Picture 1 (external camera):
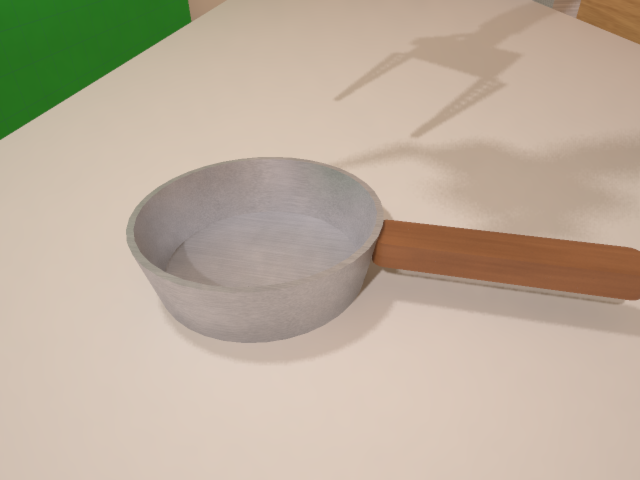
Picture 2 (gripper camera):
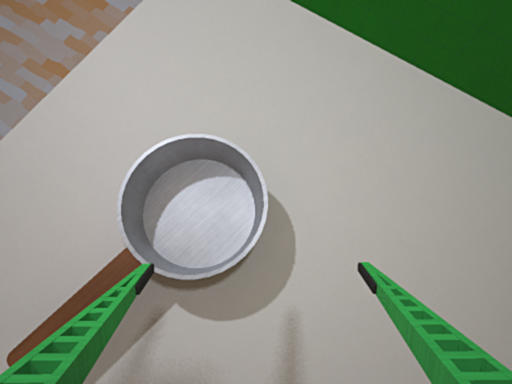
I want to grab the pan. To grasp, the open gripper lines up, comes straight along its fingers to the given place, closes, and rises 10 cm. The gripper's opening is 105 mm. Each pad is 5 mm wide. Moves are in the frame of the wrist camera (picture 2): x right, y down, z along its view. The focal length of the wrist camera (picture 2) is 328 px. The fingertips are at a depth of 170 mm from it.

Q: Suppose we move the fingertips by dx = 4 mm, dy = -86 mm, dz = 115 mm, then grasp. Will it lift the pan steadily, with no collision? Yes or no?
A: No
